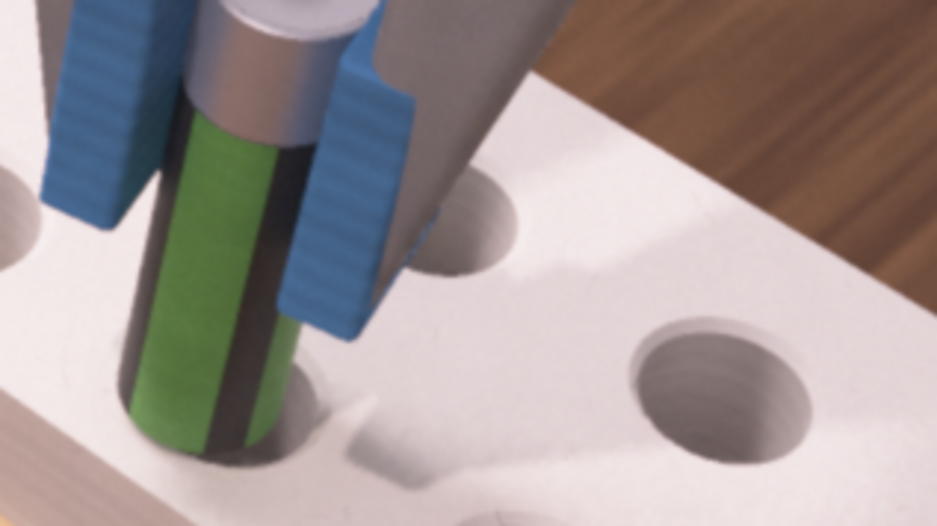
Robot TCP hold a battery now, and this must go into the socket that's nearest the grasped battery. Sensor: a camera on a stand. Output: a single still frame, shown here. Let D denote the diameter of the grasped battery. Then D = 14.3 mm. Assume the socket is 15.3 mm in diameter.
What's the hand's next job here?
Move the battery 2.8 mm right and 1.9 mm to the far side. Then guide it straight in.

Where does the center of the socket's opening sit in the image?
(232, 391)

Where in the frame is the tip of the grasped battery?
(198, 392)

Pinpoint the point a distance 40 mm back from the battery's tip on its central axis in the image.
(277, 63)

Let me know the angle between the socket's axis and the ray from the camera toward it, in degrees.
41.3 deg

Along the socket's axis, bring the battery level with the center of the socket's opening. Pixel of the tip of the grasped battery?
(196, 400)
